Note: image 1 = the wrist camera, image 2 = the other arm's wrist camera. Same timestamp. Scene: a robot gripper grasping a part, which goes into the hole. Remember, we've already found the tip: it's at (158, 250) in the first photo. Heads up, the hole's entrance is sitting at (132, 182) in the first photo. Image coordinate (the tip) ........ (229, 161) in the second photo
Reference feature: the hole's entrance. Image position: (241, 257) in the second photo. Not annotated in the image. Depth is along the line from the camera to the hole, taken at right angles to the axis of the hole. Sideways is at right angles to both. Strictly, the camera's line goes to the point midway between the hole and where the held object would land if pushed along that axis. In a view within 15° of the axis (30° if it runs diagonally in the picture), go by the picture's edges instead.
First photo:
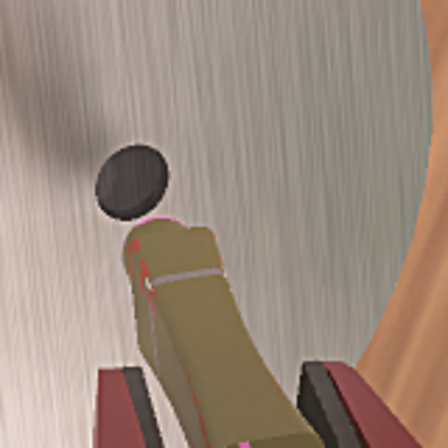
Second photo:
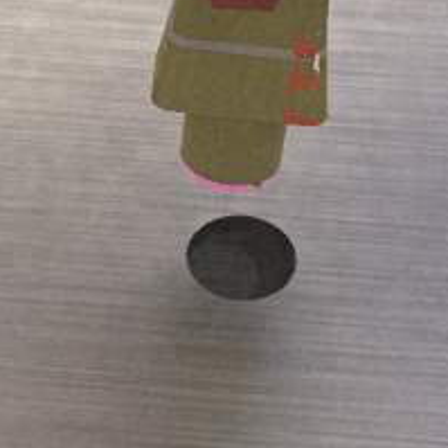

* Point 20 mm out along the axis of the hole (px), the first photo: (224, 295)
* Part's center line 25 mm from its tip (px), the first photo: (236, 429)
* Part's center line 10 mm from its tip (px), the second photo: (245, 53)
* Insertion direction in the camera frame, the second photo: [-0.03, 0.60, 0.80]
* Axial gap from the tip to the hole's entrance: 9.4 mm
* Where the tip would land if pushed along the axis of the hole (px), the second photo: (222, 238)
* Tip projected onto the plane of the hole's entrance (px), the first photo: (119, 200)
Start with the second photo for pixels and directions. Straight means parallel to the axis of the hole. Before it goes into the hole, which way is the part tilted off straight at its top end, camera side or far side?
Far side
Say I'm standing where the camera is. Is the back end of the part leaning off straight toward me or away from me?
Away
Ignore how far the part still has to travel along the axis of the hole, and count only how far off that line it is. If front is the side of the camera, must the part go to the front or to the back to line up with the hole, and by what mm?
To the front, 1.7 mm.
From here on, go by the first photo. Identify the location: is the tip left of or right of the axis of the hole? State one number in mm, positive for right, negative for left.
-2.3
